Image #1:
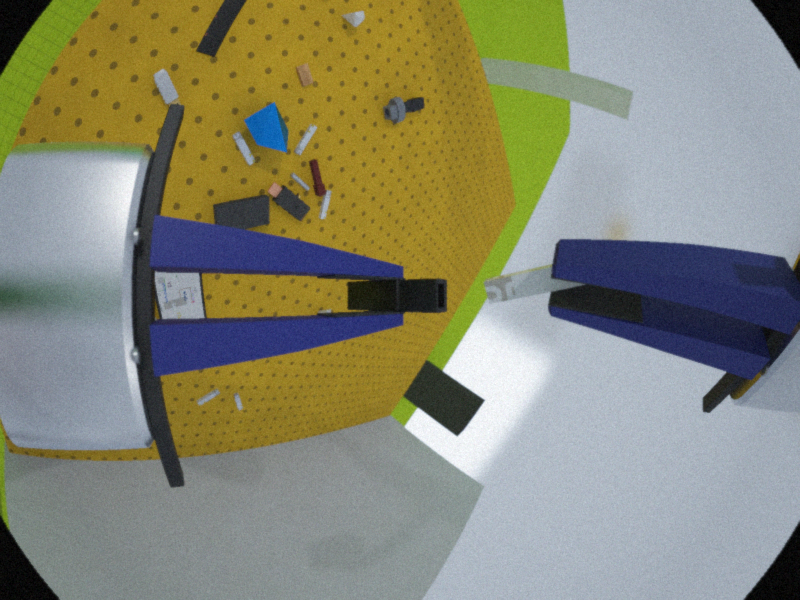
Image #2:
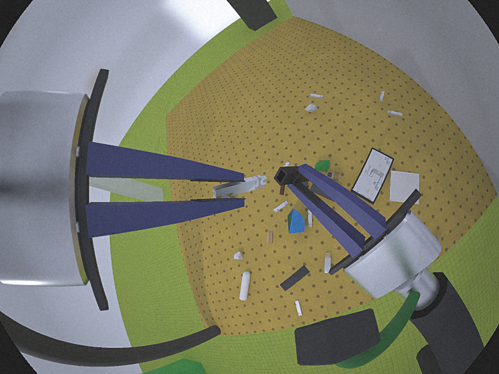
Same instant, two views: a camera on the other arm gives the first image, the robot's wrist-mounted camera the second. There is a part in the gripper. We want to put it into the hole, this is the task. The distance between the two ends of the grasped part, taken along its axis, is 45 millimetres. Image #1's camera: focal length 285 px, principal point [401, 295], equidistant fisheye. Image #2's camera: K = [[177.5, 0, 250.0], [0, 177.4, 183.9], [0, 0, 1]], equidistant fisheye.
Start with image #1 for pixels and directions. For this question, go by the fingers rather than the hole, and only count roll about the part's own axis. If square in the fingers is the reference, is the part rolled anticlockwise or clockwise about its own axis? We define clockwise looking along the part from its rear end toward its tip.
Clockwise
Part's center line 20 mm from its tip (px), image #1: [536, 280]
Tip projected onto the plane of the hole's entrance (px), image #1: [440, 291]
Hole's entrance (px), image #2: [280, 176]
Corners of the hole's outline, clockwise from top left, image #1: [438, 283], [445, 284], [445, 307], [438, 307]
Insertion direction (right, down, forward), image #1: [-0.85, 0.00, 0.53]
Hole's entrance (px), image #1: [441, 295]
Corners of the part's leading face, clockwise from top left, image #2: [262, 174], [266, 177], [265, 186], [261, 183]
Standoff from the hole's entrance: 21 mm
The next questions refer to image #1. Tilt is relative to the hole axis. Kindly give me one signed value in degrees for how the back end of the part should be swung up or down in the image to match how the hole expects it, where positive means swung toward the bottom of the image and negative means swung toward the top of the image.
+11°
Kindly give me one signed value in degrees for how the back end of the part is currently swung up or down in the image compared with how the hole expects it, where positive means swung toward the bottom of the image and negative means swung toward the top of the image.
-11°
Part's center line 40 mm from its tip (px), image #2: [221, 191]
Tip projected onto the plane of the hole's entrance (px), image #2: [280, 178]
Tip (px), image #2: [264, 180]
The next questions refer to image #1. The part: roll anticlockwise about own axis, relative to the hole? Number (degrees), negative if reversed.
17
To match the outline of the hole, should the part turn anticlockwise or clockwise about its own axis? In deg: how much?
Clockwise, 17°
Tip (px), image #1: [487, 291]
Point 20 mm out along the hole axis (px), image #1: [486, 295]
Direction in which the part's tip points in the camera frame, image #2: [0.84, -0.23, 0.49]
